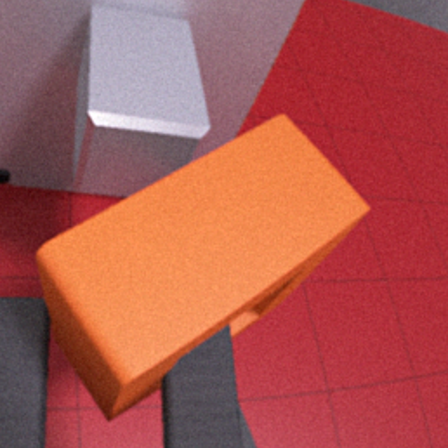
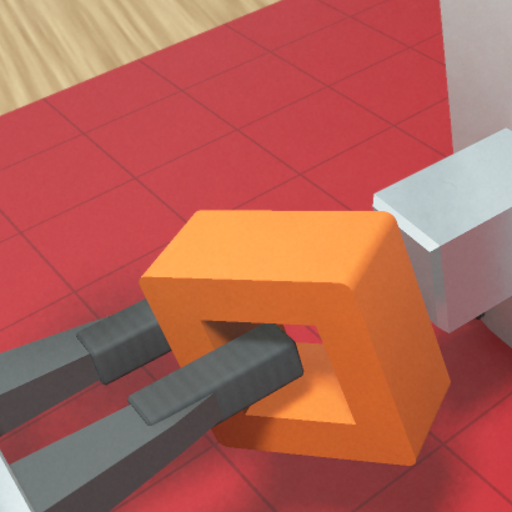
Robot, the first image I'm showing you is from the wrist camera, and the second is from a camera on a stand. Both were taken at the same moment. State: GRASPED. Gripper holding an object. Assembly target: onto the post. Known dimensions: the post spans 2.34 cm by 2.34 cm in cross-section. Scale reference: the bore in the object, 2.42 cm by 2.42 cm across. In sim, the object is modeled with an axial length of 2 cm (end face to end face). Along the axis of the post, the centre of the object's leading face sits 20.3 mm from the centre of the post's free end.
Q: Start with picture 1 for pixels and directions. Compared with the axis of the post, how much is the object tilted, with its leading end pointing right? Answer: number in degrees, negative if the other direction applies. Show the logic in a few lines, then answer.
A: Leading end at (157, 240)
10 mm back along its center line: (191, 286)
If it were straight, that would be at (160, 293)
The difference has a component of 32.0 px right
At about 6.06 px/mm, that's 32.0 / 6.06 = 5.3 mm
Its tail end leans asin(5.3 / 10) = 32° that way, so its leading end points left
Answer: -32

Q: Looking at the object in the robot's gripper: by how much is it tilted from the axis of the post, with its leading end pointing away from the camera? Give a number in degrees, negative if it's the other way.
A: -11

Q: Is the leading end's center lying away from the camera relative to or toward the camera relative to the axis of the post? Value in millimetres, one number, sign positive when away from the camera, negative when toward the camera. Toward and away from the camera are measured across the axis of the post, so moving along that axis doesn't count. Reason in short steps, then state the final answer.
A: Picture 1: leading end at (157, 240), post at (137, 165)
Picture 2: leading end at (324, 299), post at (405, 266)
Let g be the gap along the axis, d the offset away from picture 1's camera, and s the offset to the right in picture 1
s ≈ 2.8 mm
In picture 1 it looks 13.1 mm out along the axis: 0.76 g + 0.64 d - 0.01 s = 13.1
In picture 2 it looks -2.0 mm across the axis (down is positive): 0.88 d + 0.48 s = -2.0
Solving: g = 20.5 mm, d = -3.8 mm
Answer: -3.8

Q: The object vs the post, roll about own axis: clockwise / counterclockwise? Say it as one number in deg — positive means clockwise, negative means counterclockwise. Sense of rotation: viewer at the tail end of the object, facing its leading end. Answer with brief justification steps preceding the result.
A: Across its leading end, its midline runs from (45, 305) to (250, 184)
Matched to the post, that would run from (45, 297) to (244, 195)
So it's rolled about 10° counterclockwise
Answer: -10
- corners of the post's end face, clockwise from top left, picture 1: (95, 124), (200, 138), (171, 200), (80, 190)
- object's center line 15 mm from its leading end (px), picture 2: (290, 353)
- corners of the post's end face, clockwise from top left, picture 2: (372, 206), (429, 251), (438, 327), (383, 279)
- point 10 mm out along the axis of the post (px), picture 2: (365, 288)
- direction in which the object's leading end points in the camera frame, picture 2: [0.31, -0.53, 0.79]
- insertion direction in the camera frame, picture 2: [0.78, -0.37, 0.50]
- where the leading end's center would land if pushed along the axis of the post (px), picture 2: (407, 254)
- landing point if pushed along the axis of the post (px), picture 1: (150, 152)
